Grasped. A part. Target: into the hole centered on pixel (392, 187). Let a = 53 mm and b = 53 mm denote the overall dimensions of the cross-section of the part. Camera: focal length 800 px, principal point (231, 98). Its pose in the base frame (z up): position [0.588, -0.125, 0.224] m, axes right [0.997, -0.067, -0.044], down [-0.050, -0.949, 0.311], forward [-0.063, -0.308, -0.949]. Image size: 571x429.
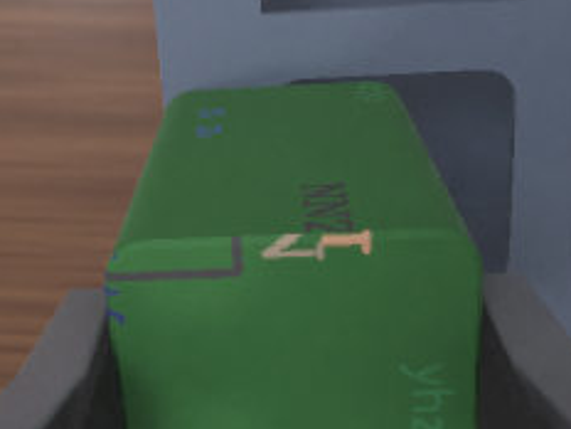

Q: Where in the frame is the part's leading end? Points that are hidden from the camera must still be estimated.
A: (286, 194)

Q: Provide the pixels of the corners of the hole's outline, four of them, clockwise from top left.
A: (268, 80), (517, 67), (507, 286), (280, 294)

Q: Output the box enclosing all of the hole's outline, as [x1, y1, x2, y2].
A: [268, 67, 517, 294]

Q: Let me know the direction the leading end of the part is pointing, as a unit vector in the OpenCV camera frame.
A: [0.04, -0.31, 0.95]

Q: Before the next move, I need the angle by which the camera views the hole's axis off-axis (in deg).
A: 25.8°

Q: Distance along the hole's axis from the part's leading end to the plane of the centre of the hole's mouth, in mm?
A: 0.2 mm

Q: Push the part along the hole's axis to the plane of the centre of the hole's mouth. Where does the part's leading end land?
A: (286, 194)

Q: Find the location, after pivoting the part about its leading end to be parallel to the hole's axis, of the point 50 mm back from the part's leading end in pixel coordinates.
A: (293, 319)

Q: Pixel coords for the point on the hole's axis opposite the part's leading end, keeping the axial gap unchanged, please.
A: (392, 187)

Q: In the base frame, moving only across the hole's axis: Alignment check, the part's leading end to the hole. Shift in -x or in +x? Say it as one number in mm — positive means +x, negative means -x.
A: 24.2

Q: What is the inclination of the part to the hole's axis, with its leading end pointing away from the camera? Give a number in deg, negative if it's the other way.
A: 0.0

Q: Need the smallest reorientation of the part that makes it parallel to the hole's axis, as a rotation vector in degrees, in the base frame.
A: [0, 0, 0]

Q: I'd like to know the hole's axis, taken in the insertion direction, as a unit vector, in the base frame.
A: [0.00, 0.00, -1.00]

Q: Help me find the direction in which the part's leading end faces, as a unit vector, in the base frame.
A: [0.00, 0.00, -1.00]

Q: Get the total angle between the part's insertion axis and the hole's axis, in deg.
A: 0.0°
